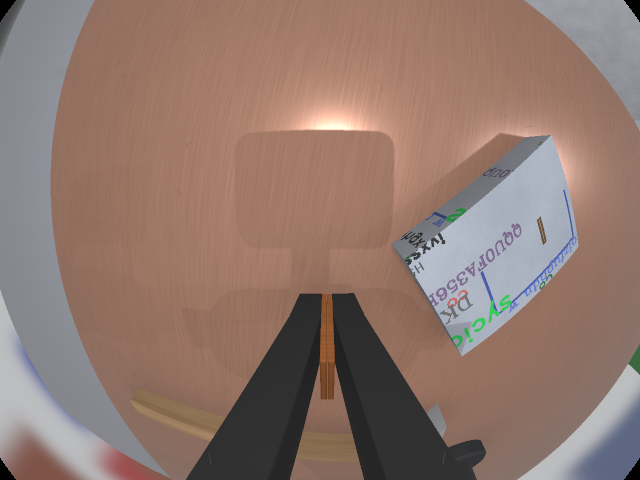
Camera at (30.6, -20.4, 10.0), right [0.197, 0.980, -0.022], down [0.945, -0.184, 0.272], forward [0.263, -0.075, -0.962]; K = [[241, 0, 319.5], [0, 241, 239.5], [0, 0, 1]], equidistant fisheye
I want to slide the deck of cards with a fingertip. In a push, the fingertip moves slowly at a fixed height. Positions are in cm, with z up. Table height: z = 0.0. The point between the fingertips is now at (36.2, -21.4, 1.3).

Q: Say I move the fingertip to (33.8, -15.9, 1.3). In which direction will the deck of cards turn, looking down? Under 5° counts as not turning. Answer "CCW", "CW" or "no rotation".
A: CW

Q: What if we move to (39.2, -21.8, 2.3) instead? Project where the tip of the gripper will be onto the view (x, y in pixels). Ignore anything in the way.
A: (330, 376)

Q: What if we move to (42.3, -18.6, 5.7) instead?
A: (413, 454)

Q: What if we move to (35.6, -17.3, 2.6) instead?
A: (431, 297)

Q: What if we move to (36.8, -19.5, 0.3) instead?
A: (370, 305)
